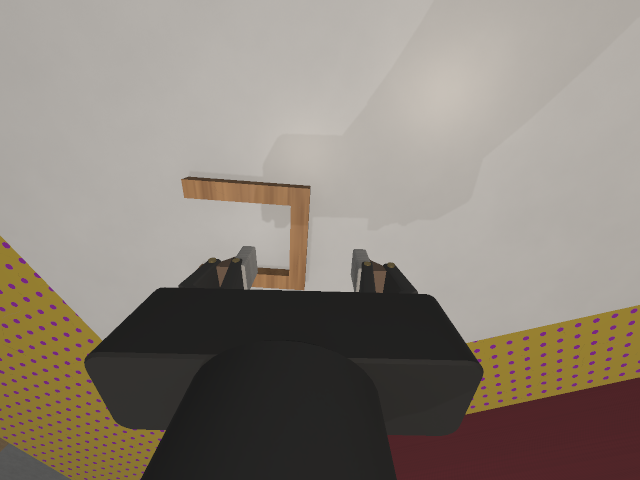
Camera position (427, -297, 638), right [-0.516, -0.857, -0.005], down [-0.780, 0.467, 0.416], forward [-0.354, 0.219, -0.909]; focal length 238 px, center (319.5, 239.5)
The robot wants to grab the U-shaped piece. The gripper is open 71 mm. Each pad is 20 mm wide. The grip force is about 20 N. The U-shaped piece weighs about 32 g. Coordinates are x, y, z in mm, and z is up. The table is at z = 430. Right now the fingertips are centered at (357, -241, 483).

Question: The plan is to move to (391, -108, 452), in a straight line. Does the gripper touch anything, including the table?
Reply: No

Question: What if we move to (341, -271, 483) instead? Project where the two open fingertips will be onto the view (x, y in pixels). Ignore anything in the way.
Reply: (301, 258) and (397, 261)

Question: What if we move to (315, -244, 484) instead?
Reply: (290, 298) and (379, 300)

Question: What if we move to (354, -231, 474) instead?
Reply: (252, 263) and (341, 265)

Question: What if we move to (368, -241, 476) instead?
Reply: (250, 244) and (343, 247)

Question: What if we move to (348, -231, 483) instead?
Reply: (254, 274) and (346, 277)

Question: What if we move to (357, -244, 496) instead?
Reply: (256, 266) and (357, 269)

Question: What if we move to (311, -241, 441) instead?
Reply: (296, 274) and (368, 276)

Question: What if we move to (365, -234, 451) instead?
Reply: (253, 238) and (335, 240)
